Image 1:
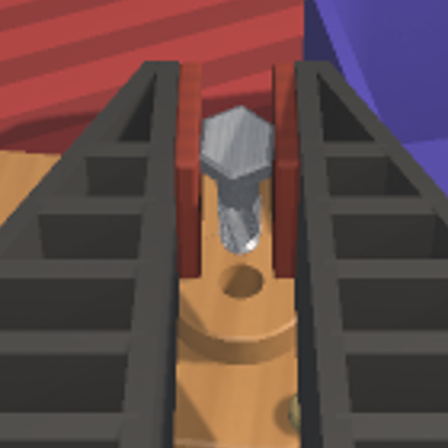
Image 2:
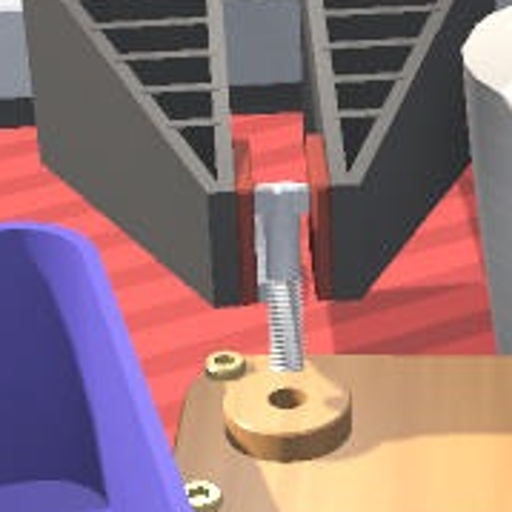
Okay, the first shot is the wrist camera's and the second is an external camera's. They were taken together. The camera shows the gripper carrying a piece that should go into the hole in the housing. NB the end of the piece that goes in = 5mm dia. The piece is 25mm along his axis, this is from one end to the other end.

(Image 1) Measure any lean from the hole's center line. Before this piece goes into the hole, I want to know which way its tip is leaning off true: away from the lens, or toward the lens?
Away from the lens
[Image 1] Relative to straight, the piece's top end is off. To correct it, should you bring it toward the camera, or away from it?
away
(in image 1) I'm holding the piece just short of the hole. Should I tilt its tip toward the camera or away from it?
Toward the camera.
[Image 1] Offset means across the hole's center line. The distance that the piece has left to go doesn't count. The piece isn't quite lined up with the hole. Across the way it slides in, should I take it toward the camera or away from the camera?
toward
